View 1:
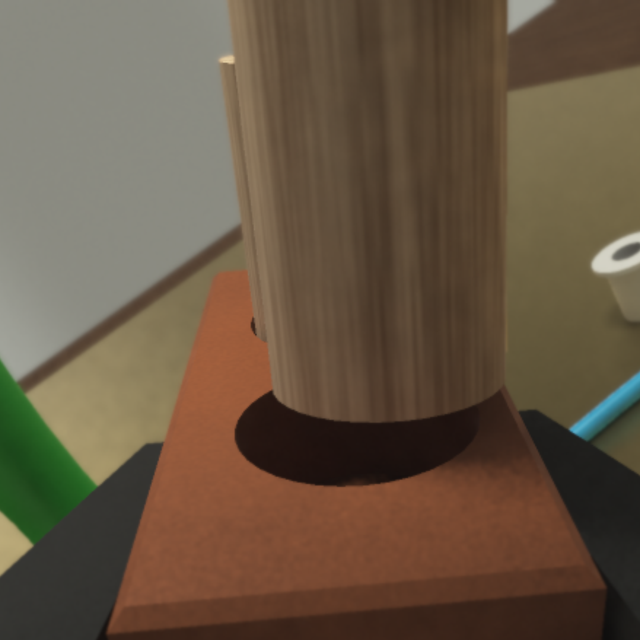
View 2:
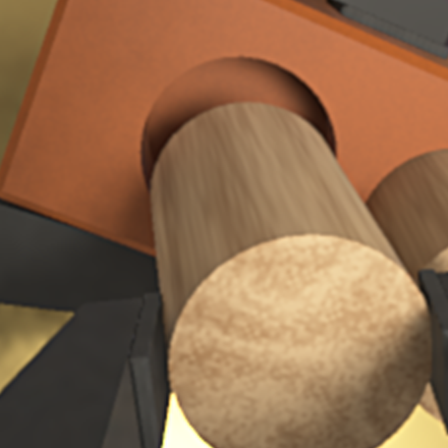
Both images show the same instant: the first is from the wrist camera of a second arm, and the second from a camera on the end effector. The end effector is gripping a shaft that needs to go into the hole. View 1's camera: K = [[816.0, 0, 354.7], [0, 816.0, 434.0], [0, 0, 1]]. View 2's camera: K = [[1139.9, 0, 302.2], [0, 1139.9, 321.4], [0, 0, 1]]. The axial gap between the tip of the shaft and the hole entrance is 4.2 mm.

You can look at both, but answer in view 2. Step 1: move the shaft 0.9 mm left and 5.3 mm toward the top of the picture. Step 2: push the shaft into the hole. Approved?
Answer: Not yet. Swing the shaft's back end 5° left and 2° toward the top of the picture, pivoting on its tip. Then make that move, and slide it straight in.
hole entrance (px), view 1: (356, 419)
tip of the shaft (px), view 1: (388, 376)
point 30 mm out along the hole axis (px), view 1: (337, 175)
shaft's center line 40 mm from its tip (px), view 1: (368, 25)
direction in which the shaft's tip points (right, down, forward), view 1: [0.07, 0.91, 0.40]
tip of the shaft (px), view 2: (246, 196)
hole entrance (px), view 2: (239, 156)
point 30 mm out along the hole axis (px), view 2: (243, 211)
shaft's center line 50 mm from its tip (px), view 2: (294, 332)
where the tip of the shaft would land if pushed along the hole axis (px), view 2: (245, 188)
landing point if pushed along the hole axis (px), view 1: (389, 405)

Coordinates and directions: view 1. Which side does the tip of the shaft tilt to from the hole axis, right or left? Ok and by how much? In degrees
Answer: 0°
